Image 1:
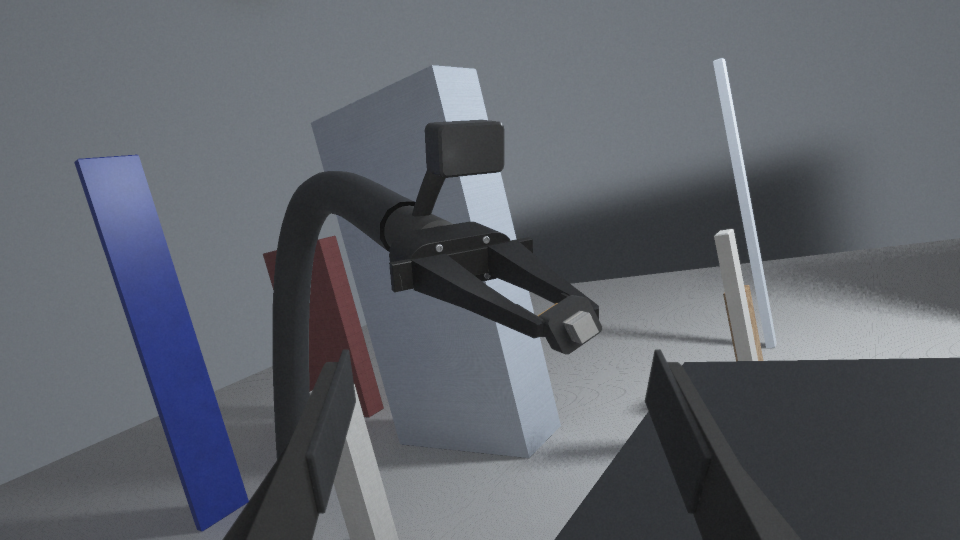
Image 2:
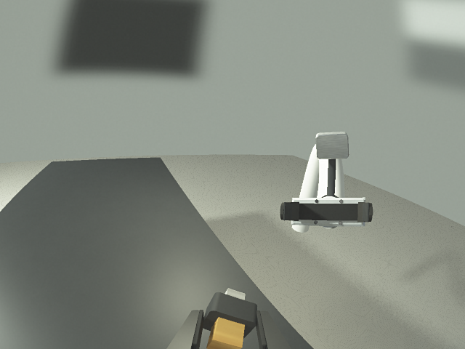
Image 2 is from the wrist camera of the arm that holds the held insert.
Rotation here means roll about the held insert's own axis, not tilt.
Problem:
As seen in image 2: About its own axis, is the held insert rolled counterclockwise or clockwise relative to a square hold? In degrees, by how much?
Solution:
20 deg clockwise
